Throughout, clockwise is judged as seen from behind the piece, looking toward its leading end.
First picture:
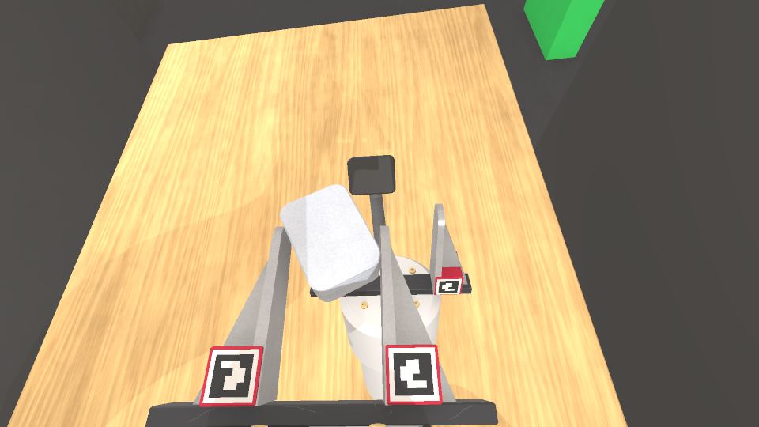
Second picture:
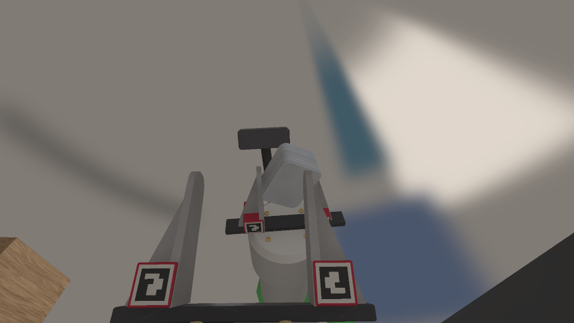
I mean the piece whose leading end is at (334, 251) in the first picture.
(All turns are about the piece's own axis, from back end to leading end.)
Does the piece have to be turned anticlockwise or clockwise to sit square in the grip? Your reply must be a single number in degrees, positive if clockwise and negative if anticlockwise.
27
